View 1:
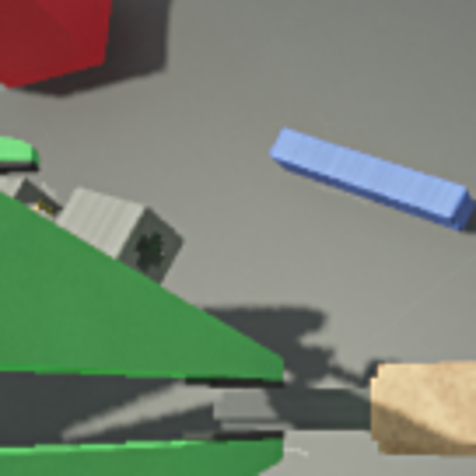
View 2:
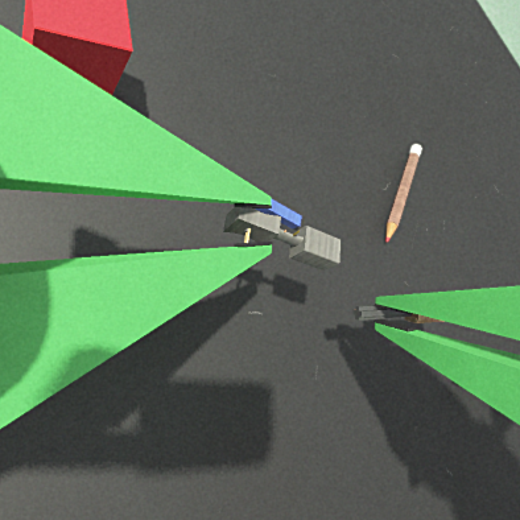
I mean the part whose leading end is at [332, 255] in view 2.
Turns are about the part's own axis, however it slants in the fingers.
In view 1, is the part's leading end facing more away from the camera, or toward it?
toward
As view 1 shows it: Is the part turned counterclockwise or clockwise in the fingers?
clockwise
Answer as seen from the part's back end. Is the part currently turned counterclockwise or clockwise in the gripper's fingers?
counterclockwise
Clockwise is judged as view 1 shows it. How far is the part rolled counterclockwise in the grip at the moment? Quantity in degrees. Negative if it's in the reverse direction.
-23.1
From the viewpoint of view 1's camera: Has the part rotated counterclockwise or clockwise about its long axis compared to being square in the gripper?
clockwise
